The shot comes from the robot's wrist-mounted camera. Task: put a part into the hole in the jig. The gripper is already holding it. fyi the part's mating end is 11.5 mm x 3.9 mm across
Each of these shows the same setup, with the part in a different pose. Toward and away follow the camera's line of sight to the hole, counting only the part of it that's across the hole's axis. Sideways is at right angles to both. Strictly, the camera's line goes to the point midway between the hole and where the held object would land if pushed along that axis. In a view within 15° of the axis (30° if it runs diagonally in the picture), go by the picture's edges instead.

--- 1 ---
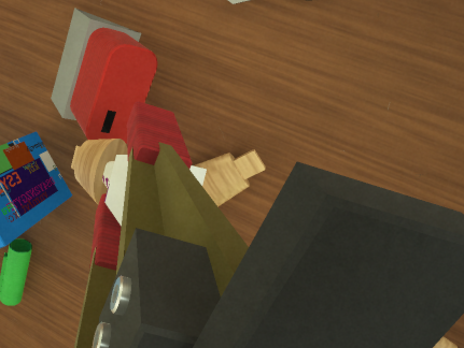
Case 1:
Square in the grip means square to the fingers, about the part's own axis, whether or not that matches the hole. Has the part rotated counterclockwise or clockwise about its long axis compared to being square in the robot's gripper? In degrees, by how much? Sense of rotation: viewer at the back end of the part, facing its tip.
5.2° clockwise

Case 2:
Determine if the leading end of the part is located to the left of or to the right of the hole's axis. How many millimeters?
22.9 mm left

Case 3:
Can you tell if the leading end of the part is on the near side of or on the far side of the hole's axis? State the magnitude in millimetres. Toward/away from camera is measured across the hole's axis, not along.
3.7 mm to the far side

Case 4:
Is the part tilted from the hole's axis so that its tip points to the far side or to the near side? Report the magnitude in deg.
14.4° to the far side
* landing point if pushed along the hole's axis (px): (73, 150)

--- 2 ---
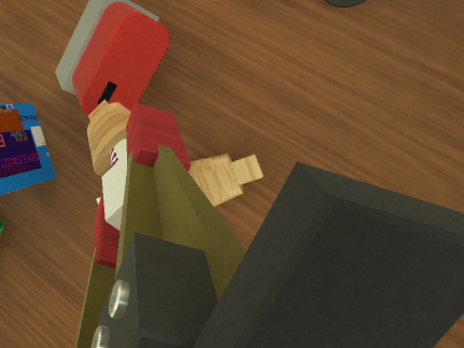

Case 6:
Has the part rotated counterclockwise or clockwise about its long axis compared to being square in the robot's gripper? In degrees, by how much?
28.5° clockwise

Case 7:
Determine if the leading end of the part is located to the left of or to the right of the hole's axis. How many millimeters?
7.0 mm left

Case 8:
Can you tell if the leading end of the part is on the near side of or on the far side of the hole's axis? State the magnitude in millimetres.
5.1 mm to the far side

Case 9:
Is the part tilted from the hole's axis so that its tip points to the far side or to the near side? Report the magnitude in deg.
1.4° to the near side
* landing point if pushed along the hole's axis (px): (98, 109)

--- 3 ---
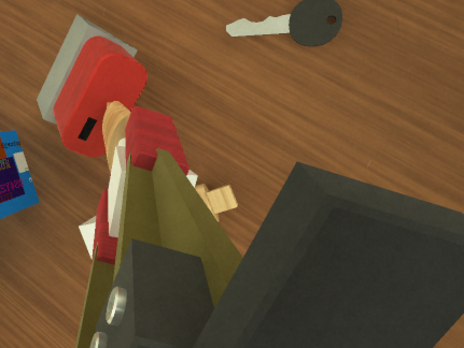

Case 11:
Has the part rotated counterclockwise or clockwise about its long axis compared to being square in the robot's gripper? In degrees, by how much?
8.3° counterclockwise

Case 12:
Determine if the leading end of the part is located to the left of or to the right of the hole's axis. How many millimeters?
13.3 mm right

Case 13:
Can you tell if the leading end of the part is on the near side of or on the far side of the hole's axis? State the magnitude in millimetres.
2.2 mm to the near side

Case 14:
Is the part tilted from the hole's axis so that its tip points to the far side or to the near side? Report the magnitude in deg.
5.0° to the far side
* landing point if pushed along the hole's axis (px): (109, 113)

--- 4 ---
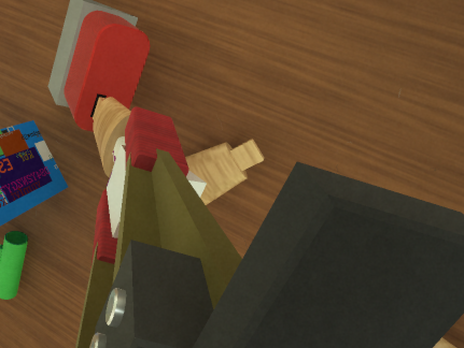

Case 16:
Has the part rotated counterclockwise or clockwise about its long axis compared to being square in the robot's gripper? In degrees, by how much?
0.0°

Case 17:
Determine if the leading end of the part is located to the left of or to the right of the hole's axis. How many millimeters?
0.0 mm

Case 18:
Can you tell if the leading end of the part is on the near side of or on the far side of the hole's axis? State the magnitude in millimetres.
0.0 mm

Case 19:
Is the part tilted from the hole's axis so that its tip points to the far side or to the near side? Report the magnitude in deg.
0.0°
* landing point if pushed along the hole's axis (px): (98, 106)

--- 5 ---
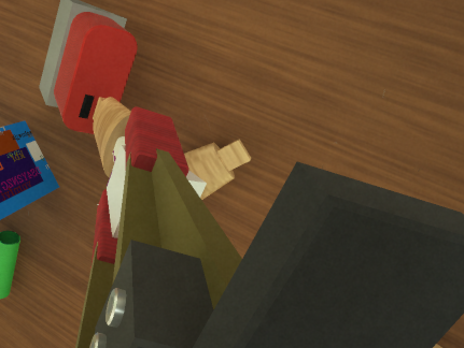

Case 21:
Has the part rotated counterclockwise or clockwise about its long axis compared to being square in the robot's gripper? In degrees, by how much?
0.0°

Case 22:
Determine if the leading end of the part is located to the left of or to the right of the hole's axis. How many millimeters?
5.3 mm right

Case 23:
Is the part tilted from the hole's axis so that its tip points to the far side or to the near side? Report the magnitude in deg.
0.0°
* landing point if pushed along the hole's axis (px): (97, 104)

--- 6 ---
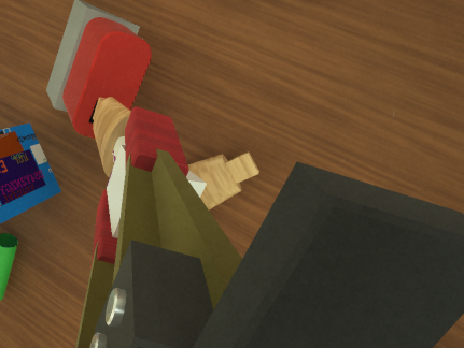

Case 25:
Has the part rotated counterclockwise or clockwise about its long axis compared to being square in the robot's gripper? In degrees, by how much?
0.0°

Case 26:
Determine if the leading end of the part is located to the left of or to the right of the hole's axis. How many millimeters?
2.0 mm right

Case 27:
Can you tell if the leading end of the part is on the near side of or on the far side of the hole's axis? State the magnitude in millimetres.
2.1 mm to the near side

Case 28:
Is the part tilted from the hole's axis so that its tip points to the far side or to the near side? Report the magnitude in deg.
0.0°
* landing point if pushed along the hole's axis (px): (98, 107)
